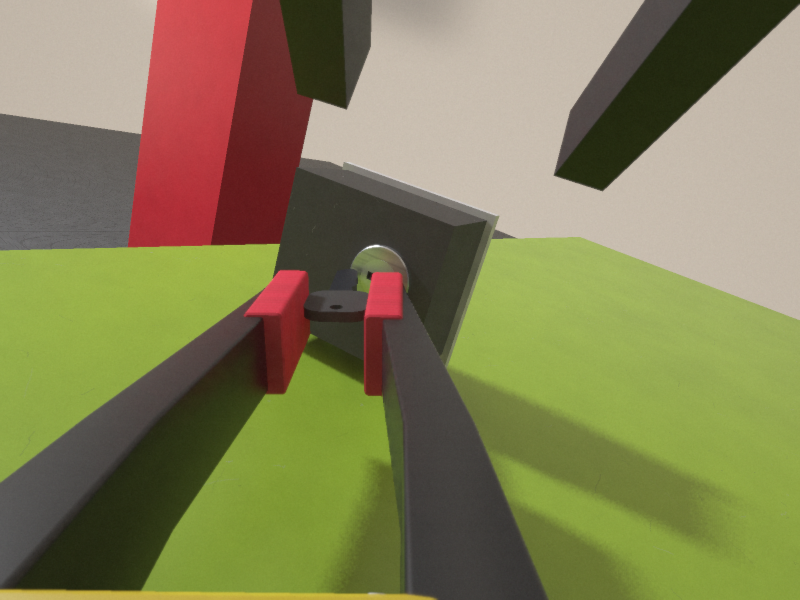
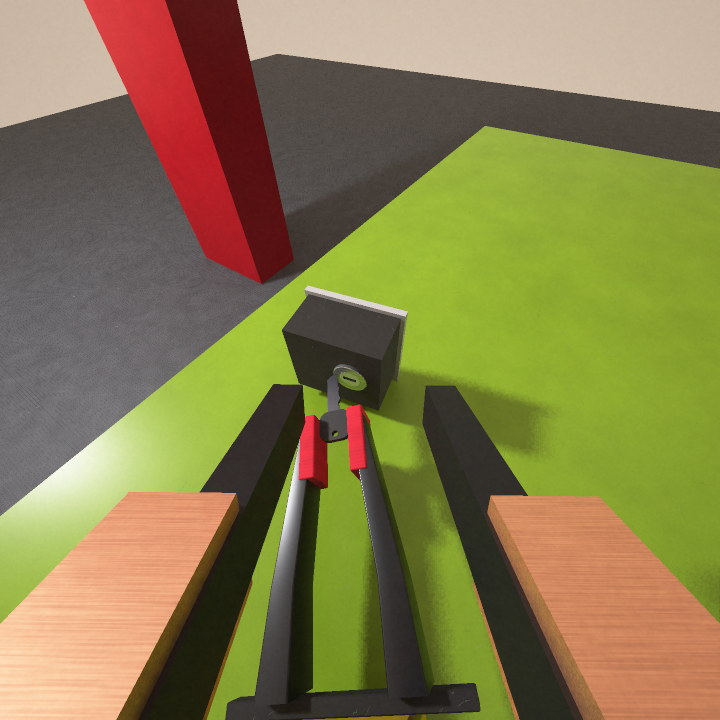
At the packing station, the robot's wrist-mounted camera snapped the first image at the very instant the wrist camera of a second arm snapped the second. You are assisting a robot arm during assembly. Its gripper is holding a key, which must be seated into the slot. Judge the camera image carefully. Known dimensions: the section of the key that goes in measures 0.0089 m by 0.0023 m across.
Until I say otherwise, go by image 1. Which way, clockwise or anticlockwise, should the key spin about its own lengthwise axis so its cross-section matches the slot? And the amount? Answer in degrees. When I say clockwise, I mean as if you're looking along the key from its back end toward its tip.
Clockwise, 15 degrees
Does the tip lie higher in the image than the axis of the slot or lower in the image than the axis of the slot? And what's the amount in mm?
Higher, 5.6 mm
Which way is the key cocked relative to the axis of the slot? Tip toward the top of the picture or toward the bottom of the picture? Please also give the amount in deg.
Up, 15 degrees
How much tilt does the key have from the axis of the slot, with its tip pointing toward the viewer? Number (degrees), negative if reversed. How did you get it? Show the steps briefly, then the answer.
Tip at [349, 271]
30 mm back along its center line: [341, 297]
If it were straight, that would be at [301, 284]
The difference has a component of 28.4 px toward the viewer
At about 2.51 px/mm, that's 28.4 / 2.51 = 11.3 mm
Its back end leans asin(11.3 / 30) = 22° that way, so its tip points away from the viewer
Answer: -22
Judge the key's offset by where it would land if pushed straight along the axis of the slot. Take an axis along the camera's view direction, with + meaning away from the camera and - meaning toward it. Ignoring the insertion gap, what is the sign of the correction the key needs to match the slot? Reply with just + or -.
-
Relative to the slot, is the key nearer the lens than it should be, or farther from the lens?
Farther
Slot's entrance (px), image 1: [378, 279]
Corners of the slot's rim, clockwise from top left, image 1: [368, 270], [390, 280], [388, 288], [366, 278]
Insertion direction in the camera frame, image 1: [0.43, -0.17, 0.89]
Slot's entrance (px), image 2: [349, 379]
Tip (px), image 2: [333, 376]
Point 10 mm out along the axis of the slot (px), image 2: [343, 390]
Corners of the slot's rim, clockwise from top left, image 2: [342, 375], [355, 380], [356, 382], [343, 378]
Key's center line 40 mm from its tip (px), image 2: [335, 428]
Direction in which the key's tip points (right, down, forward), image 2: [-0.08, -0.80, 0.60]
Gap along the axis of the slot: 0.9 mm
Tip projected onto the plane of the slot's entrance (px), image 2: [334, 375]
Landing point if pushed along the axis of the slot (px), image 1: [351, 271]
